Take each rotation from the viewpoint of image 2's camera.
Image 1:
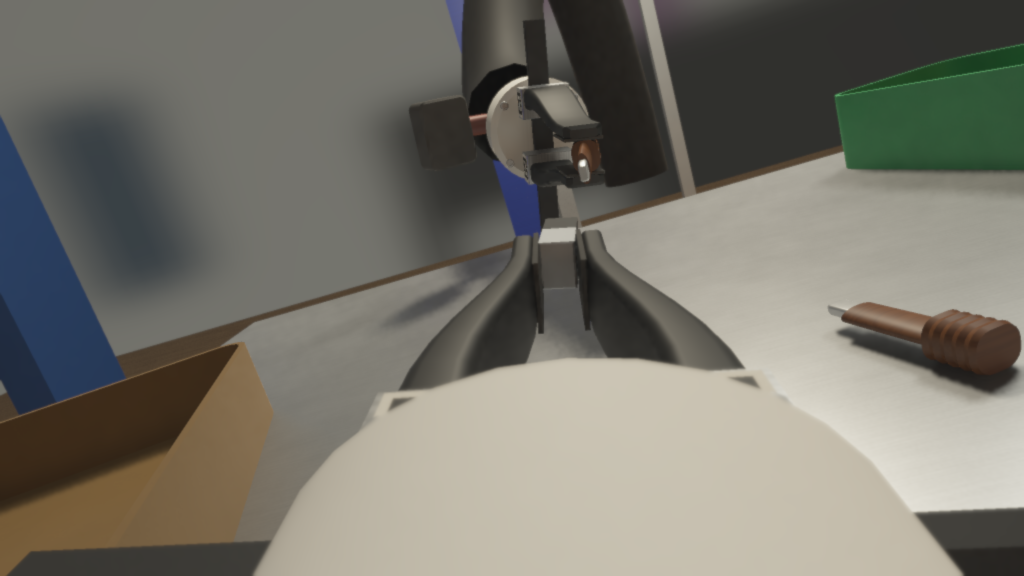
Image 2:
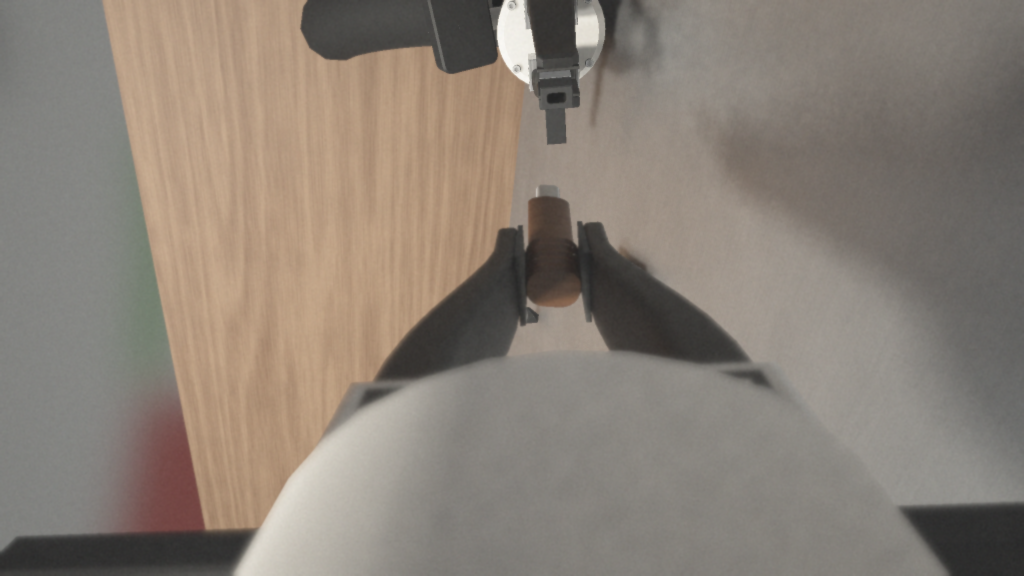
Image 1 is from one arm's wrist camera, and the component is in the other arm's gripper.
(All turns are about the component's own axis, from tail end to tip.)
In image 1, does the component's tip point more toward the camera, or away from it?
Toward
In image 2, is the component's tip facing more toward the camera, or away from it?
Away
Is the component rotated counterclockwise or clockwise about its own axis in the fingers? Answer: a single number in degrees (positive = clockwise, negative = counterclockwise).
8.6
